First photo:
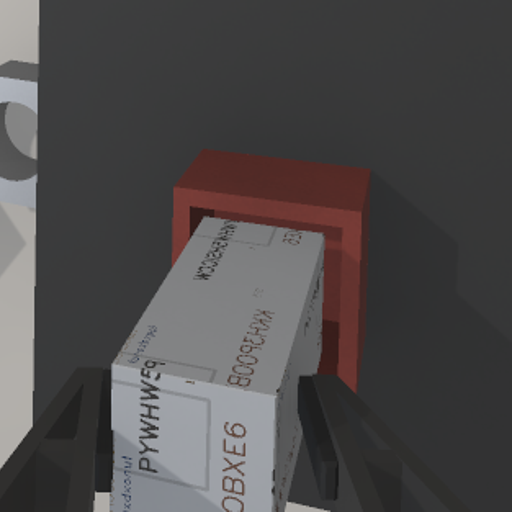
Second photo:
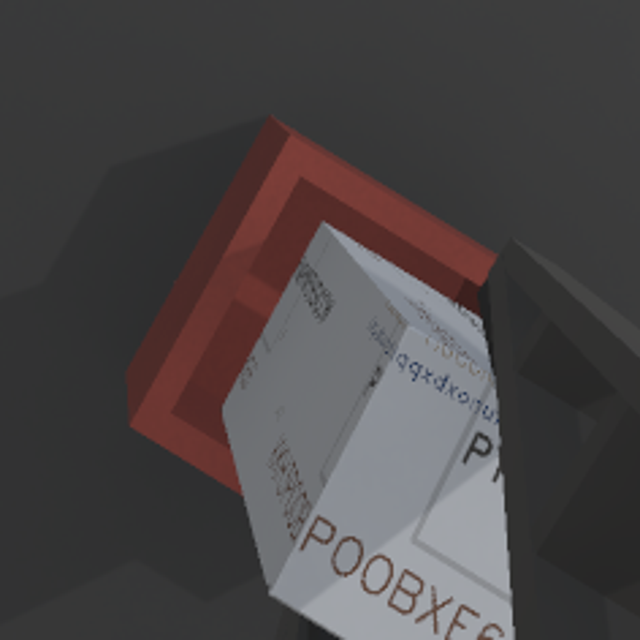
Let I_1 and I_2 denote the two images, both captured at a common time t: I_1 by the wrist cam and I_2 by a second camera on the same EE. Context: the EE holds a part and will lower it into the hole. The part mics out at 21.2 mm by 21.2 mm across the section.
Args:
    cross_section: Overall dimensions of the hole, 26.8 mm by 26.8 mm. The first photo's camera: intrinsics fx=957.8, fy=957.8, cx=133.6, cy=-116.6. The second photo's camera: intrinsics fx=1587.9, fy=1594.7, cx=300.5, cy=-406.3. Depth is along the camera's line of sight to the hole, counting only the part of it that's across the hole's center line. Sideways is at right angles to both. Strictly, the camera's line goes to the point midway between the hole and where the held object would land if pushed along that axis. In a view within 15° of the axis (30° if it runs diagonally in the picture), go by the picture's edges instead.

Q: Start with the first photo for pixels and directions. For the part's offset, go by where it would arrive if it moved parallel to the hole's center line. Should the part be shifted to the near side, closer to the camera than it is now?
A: No
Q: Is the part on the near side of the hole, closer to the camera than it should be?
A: Yes
